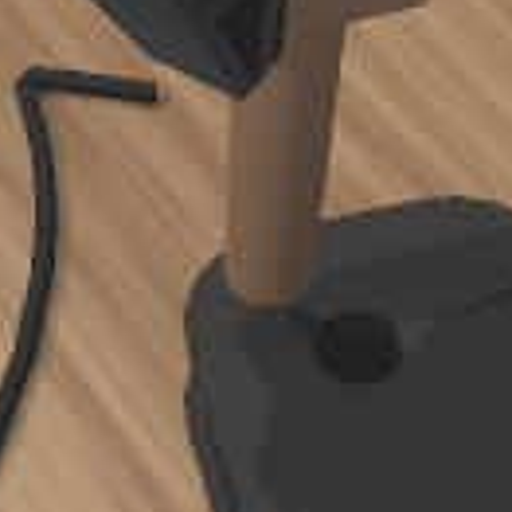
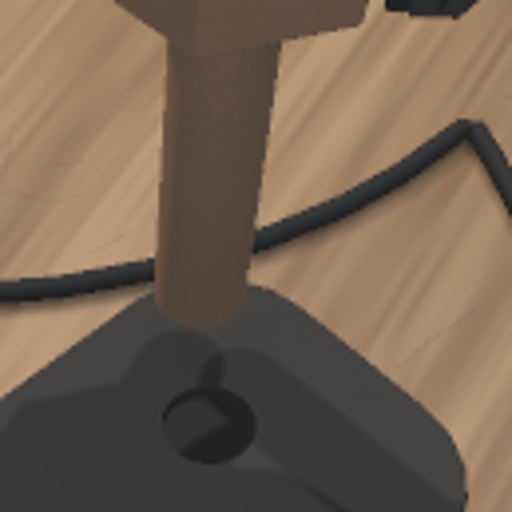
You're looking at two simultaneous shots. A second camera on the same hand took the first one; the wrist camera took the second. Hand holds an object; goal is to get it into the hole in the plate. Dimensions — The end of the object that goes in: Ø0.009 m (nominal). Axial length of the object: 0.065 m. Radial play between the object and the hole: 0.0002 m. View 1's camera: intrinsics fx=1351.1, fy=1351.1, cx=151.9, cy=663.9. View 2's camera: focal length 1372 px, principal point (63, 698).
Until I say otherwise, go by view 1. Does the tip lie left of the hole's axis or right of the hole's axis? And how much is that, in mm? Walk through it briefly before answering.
Tip at (268, 277), hole at (357, 347)
Gap along the axis ≈ 6.7 mm
Pushed straight in, it lands at (264, 320)
Its miss has a component of 95.6 px left
Scale that way ≈ 9.65 px/mm
Offset = 95.6 / 9.65 = 9.9 mm
Answer: 9.9 mm left

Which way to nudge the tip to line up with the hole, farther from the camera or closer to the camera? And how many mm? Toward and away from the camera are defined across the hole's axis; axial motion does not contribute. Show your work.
View 1: tip at (268, 277), hole at (357, 347)
View 2: tip at (198, 299), hole at (208, 424)
Let g be the gap along the axis, d the offset away from view 1's camera, and s the offset to the right in view 1
s ≈ -9.9 mm
In view 1 it looks 5.5 mm out along the axis: 0.62 g + 0.78 d + 0.04 s = 5.5
In view 2 it looks -2.5 mm across the axis (right is positive): 0.89 d + 0.46 s = -2.5
Solving: g = 6.6 mm, d = 2.3 mm
Answer: 2.3 mm closer
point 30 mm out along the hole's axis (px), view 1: (399, 121)
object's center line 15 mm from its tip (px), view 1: (277, 164)
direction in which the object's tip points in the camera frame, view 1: [0.02, 0.41, 0.91]
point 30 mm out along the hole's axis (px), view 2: (236, 201)
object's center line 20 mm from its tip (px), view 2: (214, 141)
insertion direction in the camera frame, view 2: [0.02, 0.41, 0.91]
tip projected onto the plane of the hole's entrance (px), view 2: (194, 343)

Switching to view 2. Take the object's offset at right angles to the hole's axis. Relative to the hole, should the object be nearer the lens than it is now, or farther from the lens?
Nearer

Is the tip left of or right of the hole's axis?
left

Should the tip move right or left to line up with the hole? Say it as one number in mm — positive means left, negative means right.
-2.4
